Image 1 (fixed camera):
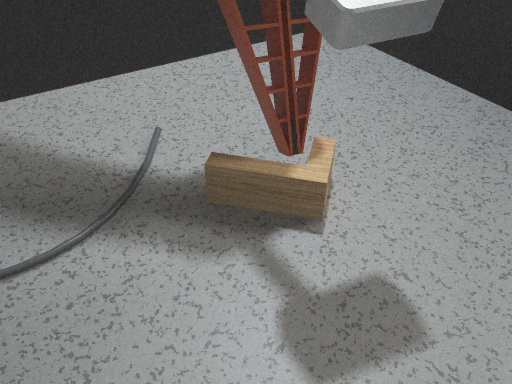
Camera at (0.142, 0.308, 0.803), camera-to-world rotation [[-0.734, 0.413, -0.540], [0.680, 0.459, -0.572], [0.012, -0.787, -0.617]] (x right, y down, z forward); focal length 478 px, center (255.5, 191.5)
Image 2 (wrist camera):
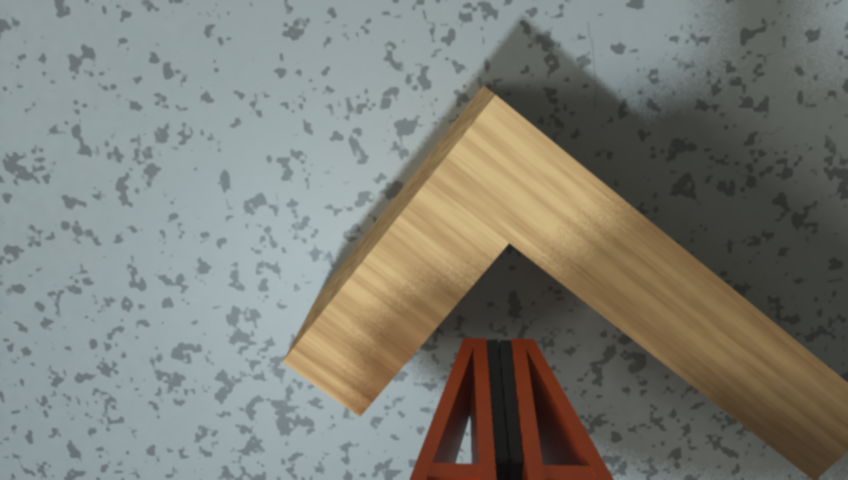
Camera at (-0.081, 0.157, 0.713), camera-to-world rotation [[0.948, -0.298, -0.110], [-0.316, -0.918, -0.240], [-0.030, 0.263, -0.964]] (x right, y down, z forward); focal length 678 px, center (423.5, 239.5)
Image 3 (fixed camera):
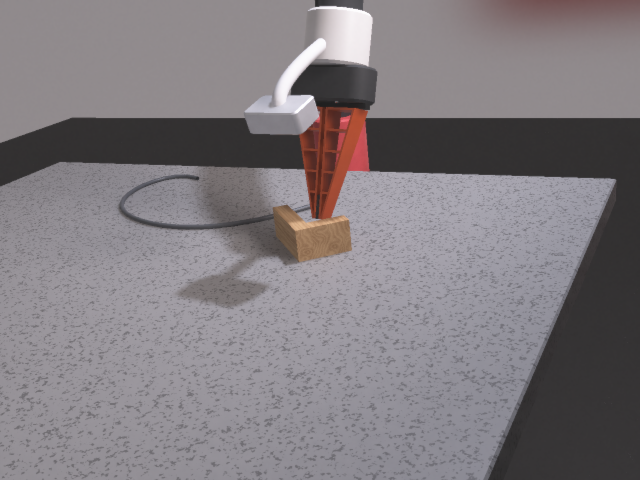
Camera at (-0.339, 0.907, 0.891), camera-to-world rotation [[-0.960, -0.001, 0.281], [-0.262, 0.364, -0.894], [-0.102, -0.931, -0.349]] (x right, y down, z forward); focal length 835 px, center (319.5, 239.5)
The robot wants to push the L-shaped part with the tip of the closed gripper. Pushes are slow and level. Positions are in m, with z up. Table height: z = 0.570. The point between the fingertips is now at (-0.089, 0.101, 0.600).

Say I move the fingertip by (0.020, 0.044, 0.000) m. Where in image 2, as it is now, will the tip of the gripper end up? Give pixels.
(532, 104)

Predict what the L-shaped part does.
It slides, and turns clockwise by about 35° (seen from above).

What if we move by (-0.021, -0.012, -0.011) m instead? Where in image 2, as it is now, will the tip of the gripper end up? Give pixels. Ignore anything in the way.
(411, 427)

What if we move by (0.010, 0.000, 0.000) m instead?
(548, 358)

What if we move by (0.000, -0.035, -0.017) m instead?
(536, 476)

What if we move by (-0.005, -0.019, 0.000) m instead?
(500, 467)
